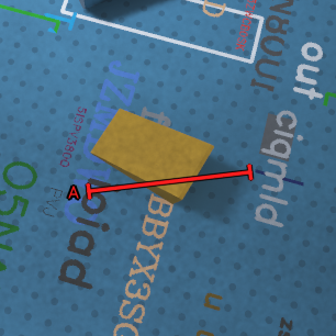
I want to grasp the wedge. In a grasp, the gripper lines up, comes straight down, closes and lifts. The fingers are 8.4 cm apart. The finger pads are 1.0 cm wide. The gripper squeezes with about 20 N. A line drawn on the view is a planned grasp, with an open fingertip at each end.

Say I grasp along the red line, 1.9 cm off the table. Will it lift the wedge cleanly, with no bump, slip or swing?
No.
